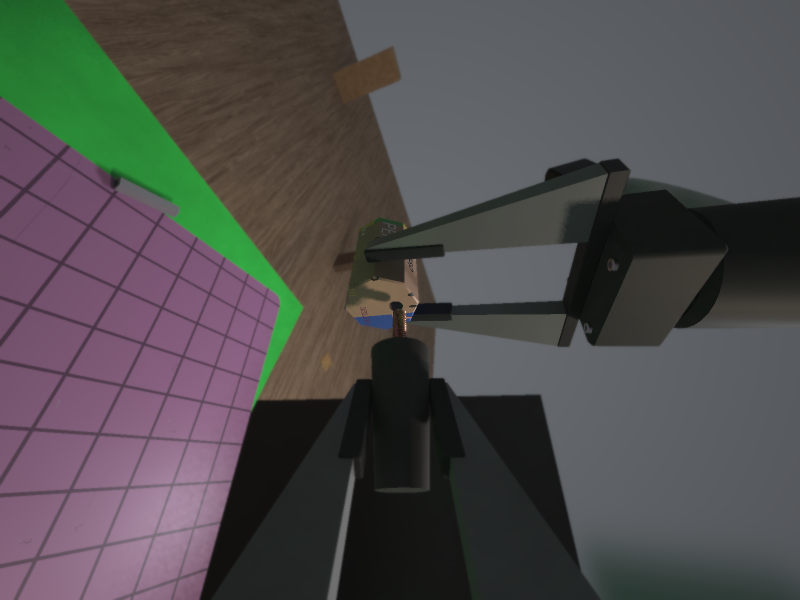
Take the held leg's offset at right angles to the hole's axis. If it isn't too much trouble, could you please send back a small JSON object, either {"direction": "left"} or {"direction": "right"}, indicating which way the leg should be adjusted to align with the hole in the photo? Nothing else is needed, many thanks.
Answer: {"direction": "left"}
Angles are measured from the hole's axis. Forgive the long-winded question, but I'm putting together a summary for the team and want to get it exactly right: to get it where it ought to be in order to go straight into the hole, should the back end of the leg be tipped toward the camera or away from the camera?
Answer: Toward
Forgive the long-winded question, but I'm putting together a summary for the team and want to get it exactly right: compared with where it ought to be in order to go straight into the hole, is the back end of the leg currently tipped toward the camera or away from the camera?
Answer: Away
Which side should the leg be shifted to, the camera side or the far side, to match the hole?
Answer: The far side, 3.1 mm.
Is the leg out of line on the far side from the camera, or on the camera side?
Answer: On the camera side, 3.1 mm.
